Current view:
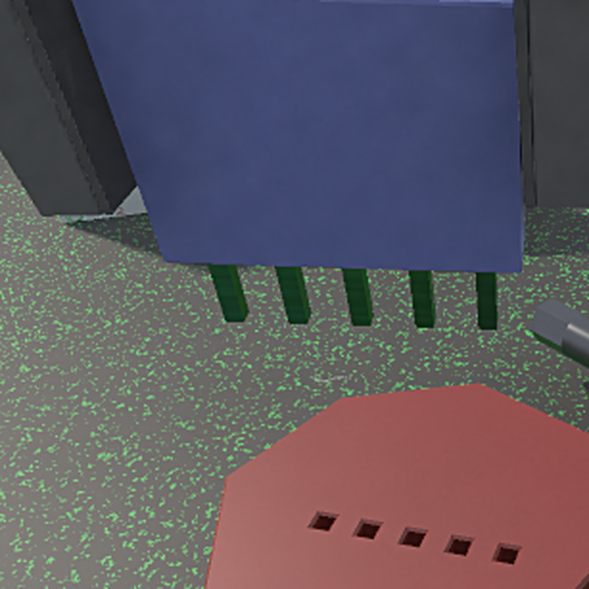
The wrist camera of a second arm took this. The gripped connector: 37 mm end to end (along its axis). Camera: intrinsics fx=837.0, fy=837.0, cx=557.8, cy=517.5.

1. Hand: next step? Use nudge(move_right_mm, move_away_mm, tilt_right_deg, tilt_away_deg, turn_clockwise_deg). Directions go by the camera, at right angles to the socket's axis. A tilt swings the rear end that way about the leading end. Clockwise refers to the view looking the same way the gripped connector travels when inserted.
nudge(0.0, -0.1, -3, 2, 14)
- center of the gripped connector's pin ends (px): [363, 320]
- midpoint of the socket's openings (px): [413, 537]
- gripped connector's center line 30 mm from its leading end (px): [319, 67]
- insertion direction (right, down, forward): [0.03, 0.69, 0.72]
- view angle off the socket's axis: 44 degrees
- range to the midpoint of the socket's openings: 13.8 cm
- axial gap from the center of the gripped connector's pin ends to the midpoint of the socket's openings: 40.8 mm
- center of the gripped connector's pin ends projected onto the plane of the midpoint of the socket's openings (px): [413, 536]
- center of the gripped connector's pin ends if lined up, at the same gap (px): [363, 321]
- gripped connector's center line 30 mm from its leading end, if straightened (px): [304, 66]
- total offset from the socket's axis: 0.1 mm
